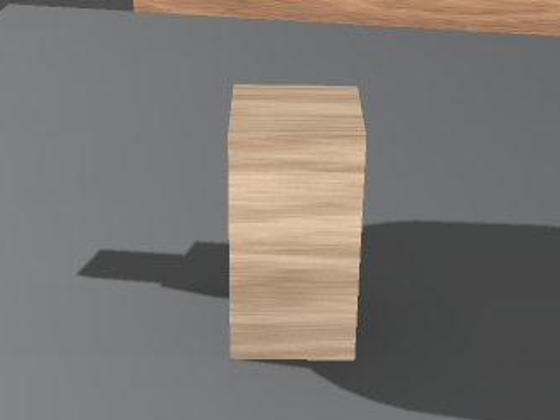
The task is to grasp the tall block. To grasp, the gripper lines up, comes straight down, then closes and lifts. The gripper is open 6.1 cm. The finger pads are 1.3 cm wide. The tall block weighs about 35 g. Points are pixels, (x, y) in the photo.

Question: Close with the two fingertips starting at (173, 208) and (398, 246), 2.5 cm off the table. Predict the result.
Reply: It's held firmly, and lifts cleanly.
